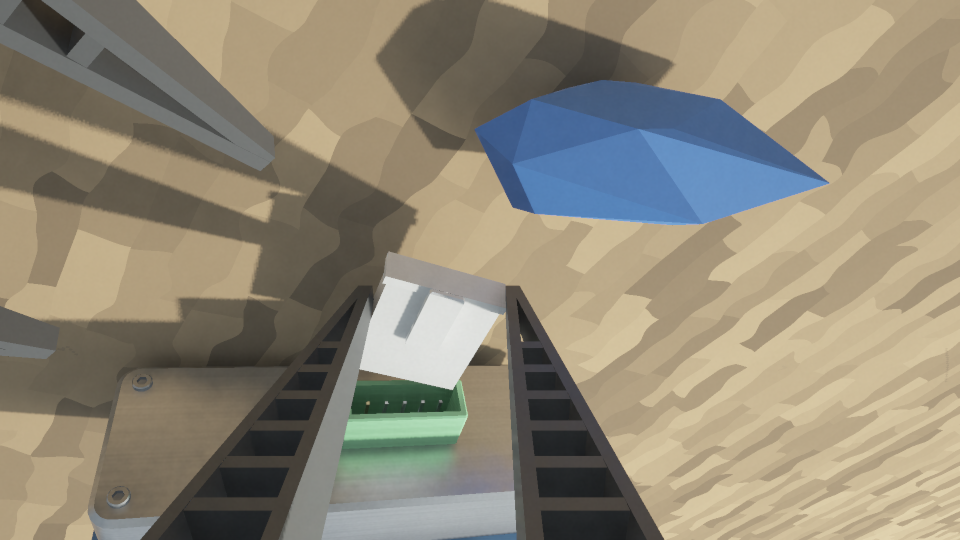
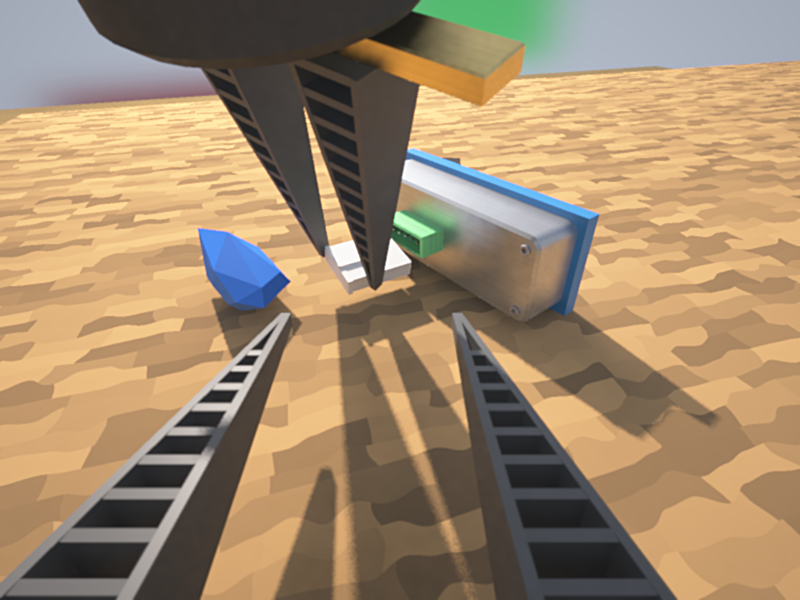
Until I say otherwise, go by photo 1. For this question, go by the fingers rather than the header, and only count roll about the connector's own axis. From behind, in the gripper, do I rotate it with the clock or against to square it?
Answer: with
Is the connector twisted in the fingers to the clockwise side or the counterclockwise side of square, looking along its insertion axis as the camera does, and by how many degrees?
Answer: the counterclockwise side, 1.7 degrees
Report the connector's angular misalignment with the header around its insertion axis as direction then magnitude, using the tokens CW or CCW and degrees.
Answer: CW 9.9
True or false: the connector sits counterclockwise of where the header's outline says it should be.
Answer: False.
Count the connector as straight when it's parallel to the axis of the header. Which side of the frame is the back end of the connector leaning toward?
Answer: Right
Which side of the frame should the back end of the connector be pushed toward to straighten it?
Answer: Left
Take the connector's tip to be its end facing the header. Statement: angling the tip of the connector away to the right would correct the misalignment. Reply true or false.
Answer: true
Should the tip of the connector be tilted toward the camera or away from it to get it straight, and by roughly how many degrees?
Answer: Away from the camera, 3.1°
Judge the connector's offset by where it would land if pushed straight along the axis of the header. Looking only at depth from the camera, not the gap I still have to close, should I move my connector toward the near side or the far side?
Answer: Toward the near side.
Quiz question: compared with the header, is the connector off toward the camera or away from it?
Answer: Away from it
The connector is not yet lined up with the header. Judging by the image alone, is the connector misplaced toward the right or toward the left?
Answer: Toward the left
